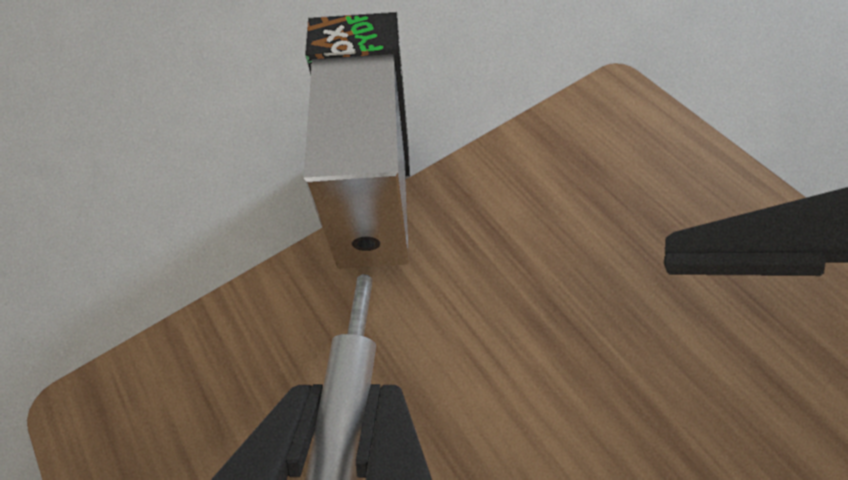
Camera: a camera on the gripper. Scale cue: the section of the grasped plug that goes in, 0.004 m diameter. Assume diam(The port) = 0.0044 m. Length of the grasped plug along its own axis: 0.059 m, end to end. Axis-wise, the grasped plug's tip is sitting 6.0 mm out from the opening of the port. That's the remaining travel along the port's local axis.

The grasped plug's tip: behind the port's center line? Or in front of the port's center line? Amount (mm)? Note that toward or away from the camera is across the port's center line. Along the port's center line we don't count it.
6.8 mm behind
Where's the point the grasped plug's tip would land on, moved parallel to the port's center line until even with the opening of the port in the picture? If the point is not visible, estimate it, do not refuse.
[365, 256]
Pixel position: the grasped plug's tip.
[365, 277]
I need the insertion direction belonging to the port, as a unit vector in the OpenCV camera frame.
[-0.05, -0.86, 0.51]
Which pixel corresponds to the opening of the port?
[366, 243]
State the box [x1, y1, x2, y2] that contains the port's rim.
[357, 239, 374, 248]
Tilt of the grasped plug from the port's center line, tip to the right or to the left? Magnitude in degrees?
8° right
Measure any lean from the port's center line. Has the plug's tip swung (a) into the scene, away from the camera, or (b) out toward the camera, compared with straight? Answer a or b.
a
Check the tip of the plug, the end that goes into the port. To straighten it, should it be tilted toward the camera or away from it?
Toward the camera
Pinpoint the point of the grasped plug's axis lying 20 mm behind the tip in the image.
[352, 351]
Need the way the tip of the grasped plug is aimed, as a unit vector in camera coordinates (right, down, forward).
[0.09, -0.83, 0.54]
